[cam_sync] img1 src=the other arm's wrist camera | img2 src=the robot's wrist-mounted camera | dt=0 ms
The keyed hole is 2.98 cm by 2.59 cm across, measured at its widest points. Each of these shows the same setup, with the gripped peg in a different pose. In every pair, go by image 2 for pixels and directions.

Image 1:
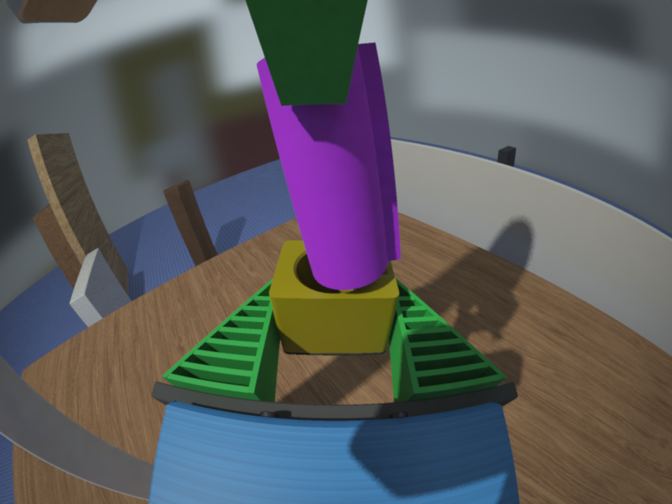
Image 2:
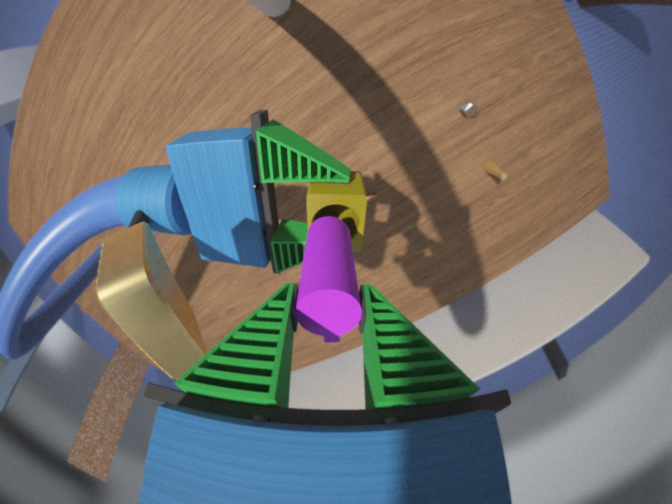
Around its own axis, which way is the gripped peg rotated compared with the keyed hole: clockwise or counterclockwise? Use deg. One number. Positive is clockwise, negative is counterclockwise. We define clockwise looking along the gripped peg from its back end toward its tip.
-5.8
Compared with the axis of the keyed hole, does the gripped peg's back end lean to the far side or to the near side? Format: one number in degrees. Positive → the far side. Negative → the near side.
-10.4
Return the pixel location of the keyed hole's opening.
(335, 225)
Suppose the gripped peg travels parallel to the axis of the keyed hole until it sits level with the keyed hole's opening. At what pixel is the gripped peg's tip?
(328, 232)
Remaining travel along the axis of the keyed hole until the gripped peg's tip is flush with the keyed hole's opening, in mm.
3.7 mm

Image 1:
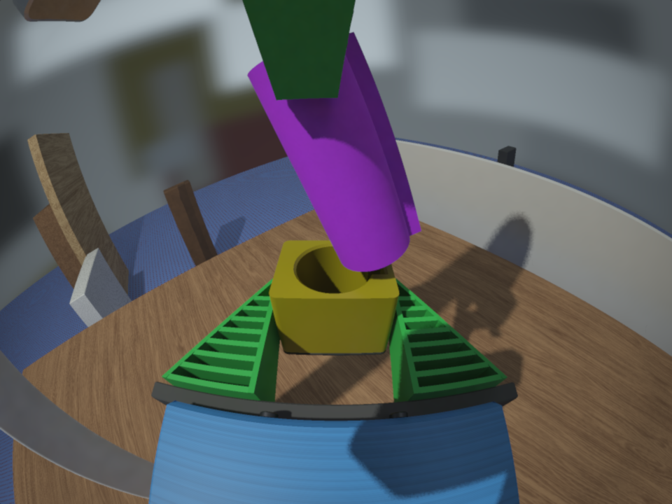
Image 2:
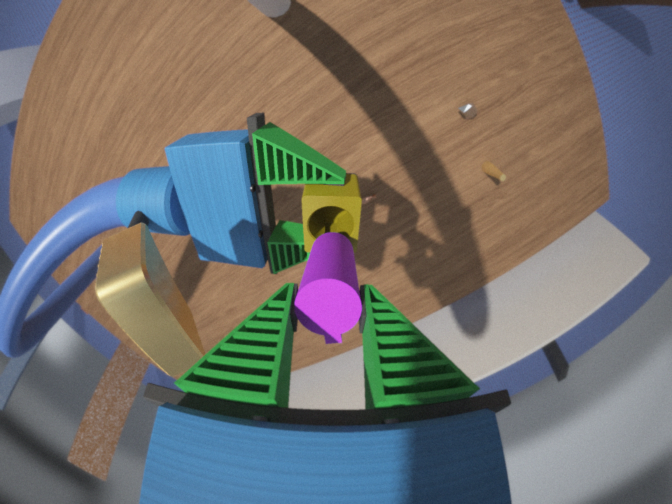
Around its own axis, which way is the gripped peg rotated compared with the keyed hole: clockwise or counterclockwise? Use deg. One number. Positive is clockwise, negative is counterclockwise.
-9.0
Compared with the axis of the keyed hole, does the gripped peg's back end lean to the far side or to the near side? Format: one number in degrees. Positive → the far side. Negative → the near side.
-22.1
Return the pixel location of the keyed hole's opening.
(331, 226)
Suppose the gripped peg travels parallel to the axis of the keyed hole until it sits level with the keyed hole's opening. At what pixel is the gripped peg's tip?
(332, 244)
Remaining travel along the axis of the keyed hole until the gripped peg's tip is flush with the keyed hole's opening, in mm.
7.4 mm

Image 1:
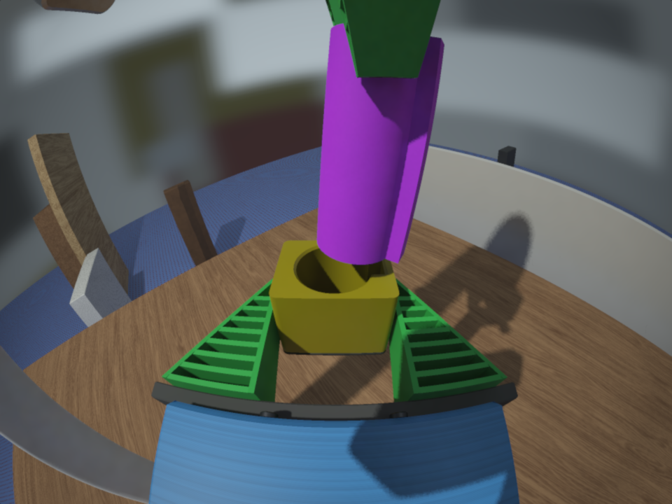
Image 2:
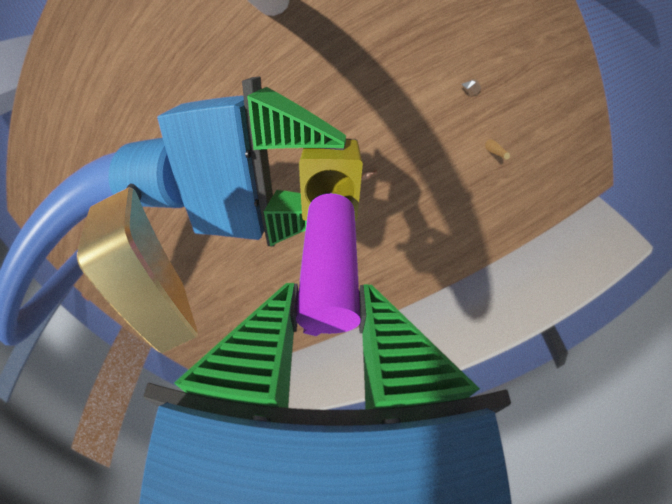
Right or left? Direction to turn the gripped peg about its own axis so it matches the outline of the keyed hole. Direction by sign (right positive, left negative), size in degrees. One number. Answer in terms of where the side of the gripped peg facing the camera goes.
-28.9
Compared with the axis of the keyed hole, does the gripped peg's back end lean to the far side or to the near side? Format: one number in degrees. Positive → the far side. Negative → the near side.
4.4
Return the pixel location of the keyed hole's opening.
(330, 192)
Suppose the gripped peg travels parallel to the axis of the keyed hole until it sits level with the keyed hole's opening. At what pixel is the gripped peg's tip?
(331, 202)
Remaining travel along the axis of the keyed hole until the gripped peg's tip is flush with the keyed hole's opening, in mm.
9.0 mm

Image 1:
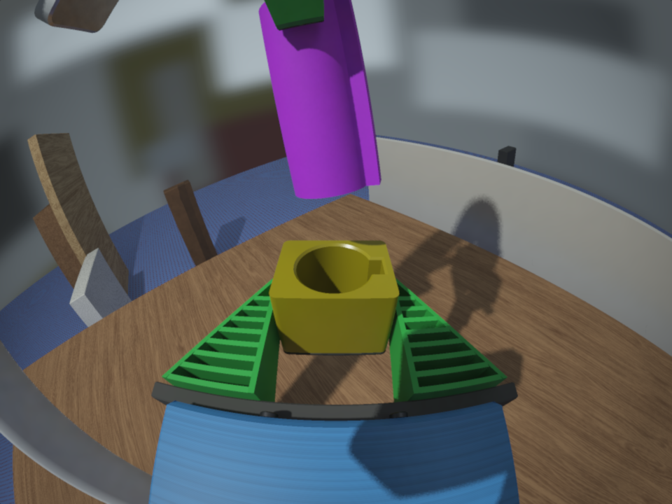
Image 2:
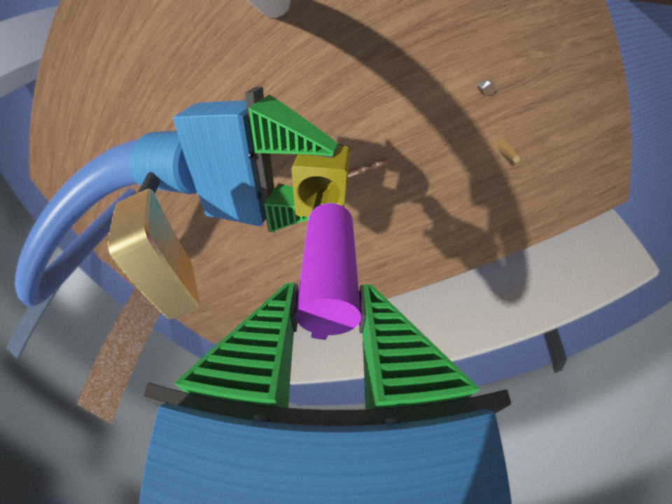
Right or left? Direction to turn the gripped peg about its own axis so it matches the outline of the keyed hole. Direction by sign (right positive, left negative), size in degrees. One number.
-13.3
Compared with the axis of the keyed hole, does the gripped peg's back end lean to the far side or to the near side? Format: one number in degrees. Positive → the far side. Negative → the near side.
-10.4
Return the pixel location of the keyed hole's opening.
(318, 194)
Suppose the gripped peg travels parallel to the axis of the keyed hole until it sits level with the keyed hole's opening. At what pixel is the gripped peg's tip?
(335, 195)
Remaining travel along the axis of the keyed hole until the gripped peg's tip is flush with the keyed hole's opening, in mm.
24.1 mm

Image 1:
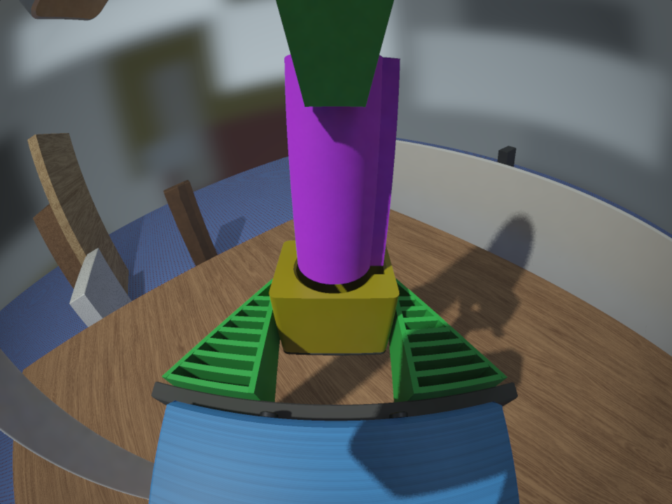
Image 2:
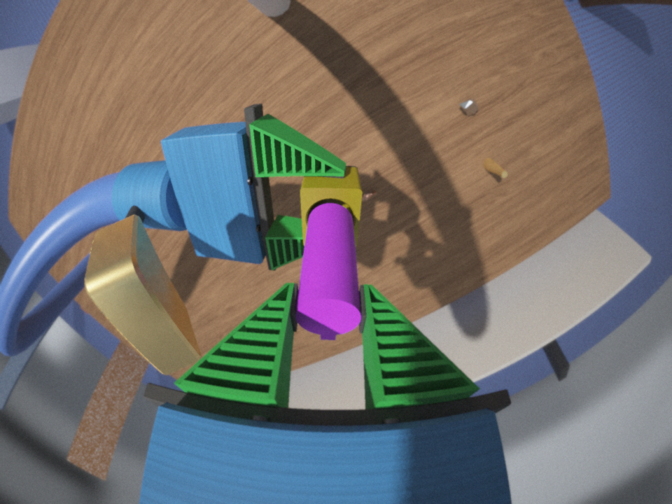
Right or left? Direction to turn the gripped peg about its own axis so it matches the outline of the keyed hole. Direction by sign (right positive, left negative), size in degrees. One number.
0.0
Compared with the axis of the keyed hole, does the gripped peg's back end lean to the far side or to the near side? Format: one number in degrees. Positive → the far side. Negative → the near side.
0.0
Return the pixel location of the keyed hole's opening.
(330, 220)
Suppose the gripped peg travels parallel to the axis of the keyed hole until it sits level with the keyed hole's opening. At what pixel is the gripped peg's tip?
(330, 220)
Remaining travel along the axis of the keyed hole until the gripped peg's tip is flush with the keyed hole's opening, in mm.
2.2 mm

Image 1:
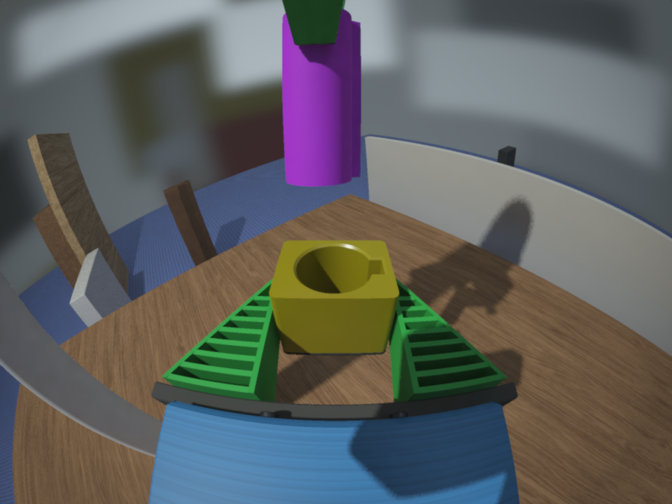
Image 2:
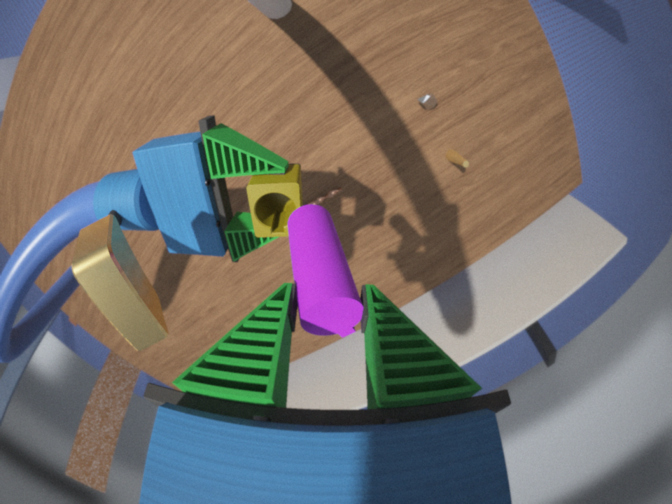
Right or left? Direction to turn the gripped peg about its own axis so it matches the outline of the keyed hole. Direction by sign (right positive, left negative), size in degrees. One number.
27.1
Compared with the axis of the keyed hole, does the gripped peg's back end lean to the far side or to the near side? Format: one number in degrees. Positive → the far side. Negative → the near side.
-1.6
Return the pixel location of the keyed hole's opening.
(275, 211)
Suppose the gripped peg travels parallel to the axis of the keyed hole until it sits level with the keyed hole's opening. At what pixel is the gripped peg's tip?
(310, 202)
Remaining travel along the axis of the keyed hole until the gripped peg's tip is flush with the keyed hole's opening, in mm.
22.7 mm
